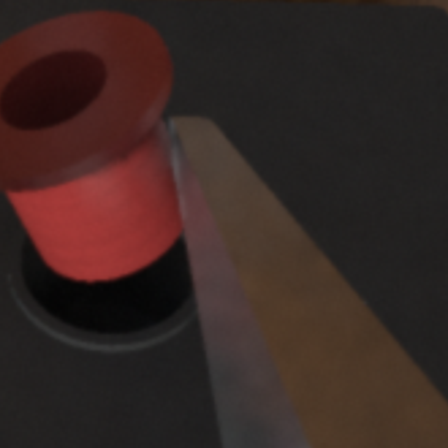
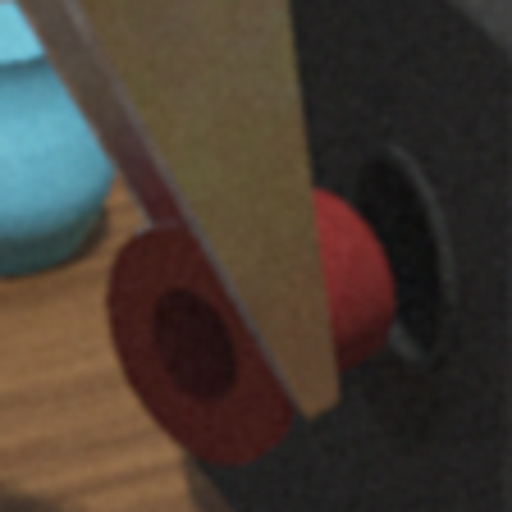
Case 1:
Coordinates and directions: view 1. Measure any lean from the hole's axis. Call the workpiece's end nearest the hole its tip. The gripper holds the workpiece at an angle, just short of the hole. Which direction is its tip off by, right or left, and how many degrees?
Right, 21 degrees
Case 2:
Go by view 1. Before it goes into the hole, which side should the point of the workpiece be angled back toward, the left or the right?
It should be angled back toward the left.
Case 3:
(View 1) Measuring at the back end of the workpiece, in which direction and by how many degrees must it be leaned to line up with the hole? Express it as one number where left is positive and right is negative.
-21°
